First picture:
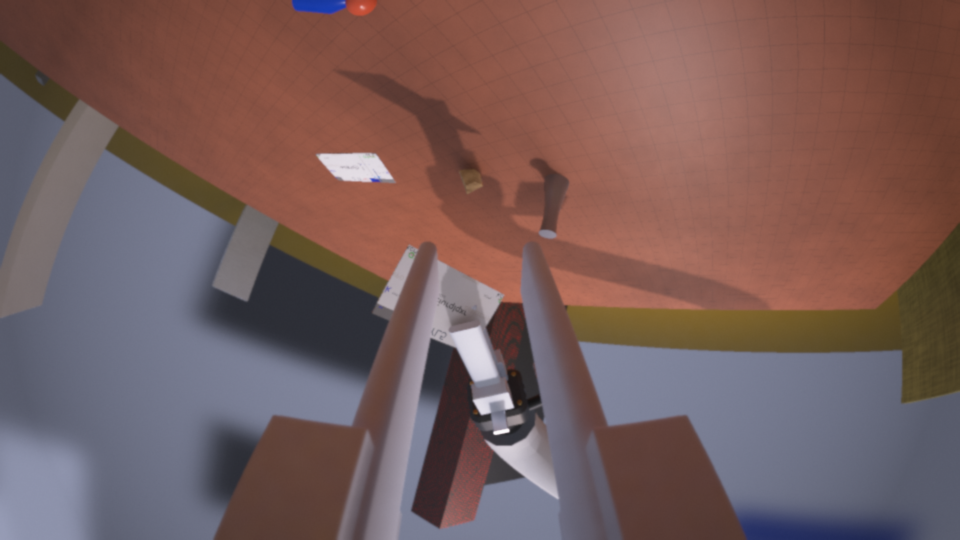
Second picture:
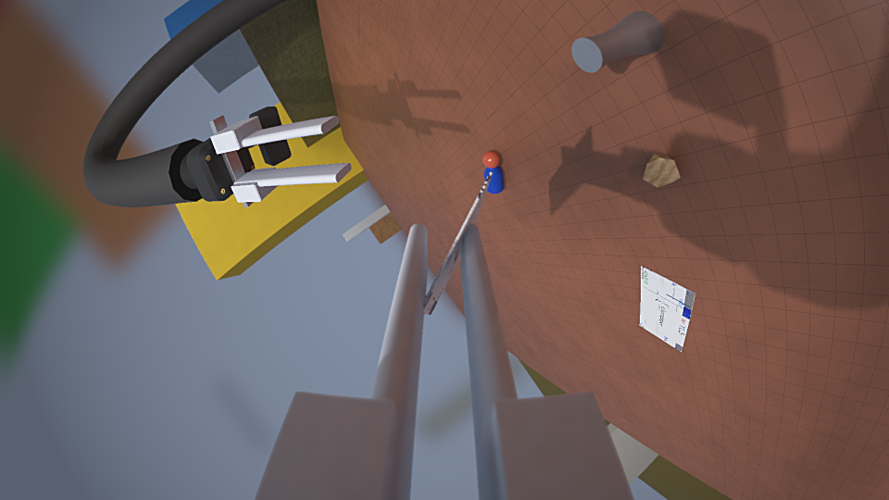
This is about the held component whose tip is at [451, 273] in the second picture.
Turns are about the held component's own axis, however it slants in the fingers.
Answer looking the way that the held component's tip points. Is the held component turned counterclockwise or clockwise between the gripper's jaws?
Clockwise
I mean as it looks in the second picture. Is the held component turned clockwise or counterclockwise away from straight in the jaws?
Clockwise
